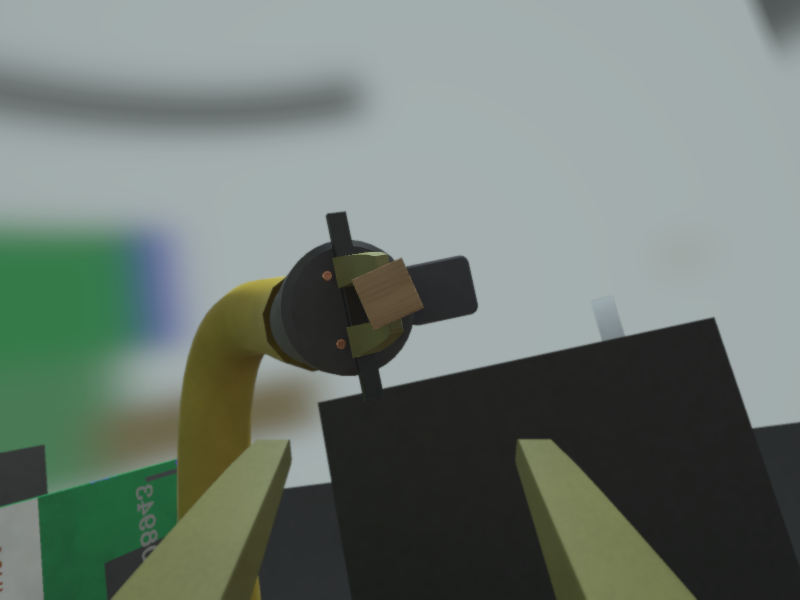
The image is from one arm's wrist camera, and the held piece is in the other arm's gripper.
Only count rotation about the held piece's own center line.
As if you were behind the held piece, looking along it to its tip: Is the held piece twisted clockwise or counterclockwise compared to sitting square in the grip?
clockwise
